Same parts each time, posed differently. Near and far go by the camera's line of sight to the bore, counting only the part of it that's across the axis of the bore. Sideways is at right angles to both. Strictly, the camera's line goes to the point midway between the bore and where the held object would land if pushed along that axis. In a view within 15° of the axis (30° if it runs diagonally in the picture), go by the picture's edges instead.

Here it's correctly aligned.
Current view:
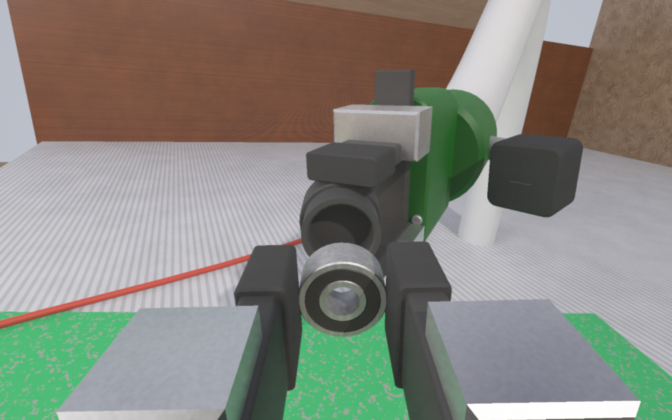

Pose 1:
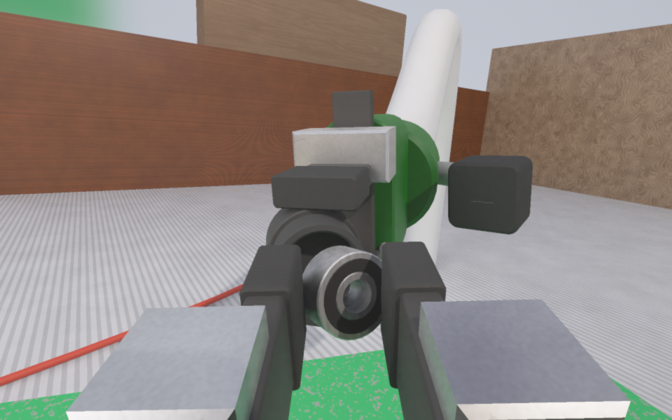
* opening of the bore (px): [321, 269]
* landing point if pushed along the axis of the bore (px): [331, 273]
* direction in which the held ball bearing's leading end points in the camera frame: [-0.49, -0.06, 0.87]
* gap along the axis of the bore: 7.7 mm

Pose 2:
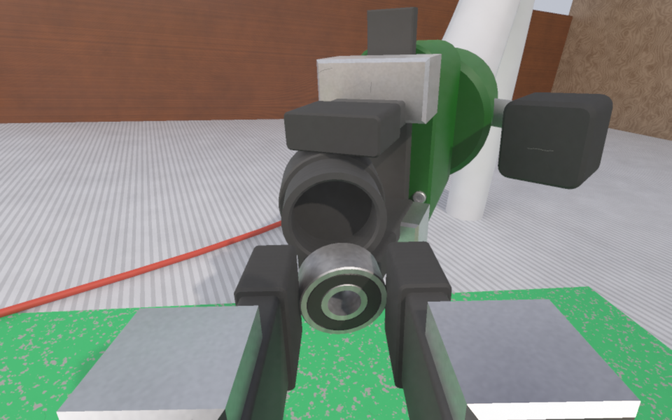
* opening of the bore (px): [334, 222]
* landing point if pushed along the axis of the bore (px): [338, 272]
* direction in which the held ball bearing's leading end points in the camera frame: [-0.14, -0.49, 0.86]
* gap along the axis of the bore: 1.6 mm

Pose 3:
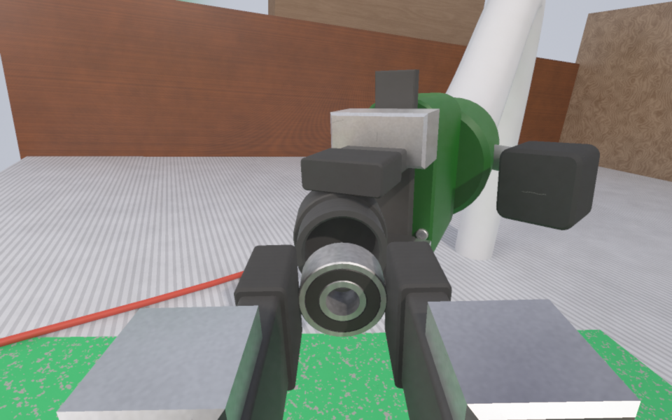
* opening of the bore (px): [341, 254]
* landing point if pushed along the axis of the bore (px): [341, 263]
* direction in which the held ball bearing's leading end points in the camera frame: [0.00, -0.37, 0.93]
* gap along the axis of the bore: 8.5 mm

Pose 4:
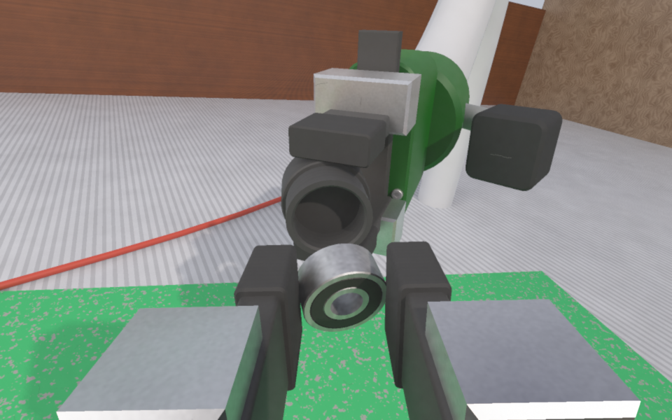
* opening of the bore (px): [329, 220]
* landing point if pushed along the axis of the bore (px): [329, 234]
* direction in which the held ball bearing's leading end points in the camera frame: [-0.26, -0.59, 0.77]
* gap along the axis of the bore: 18.5 mm

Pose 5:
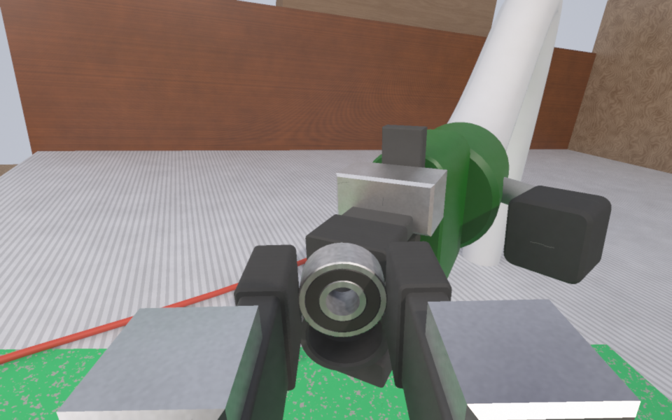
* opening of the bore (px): [345, 336]
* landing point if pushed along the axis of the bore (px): [342, 277]
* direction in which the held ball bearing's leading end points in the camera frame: [0.00, -0.37, 0.93]
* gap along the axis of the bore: 0.8 mm

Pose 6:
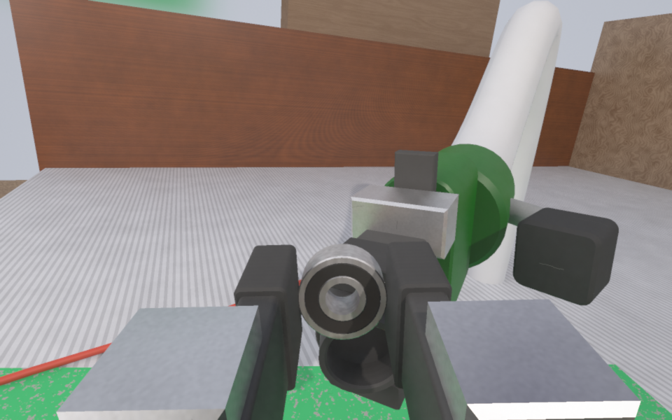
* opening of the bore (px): [363, 358]
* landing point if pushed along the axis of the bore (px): [342, 279]
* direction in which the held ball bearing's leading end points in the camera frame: [0.02, -0.21, 0.98]
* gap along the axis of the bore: 1.5 mm

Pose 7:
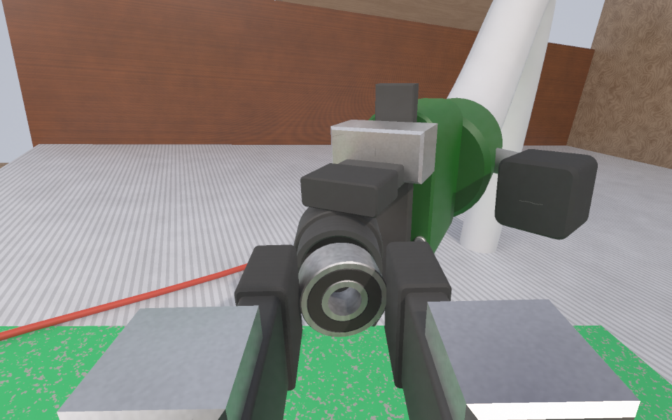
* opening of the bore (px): [338, 270]
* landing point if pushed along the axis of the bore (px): [338, 256]
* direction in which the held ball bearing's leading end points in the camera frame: [-0.15, -0.37, 0.92]
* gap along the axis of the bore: 11.7 mm
